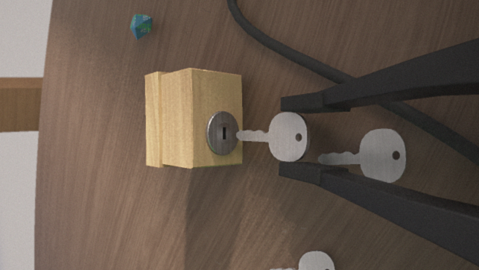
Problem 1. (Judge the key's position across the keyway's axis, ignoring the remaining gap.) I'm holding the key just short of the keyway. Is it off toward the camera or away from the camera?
It's off away from the camera.
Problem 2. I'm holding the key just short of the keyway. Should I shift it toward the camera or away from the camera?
I should shift it toward the camera.
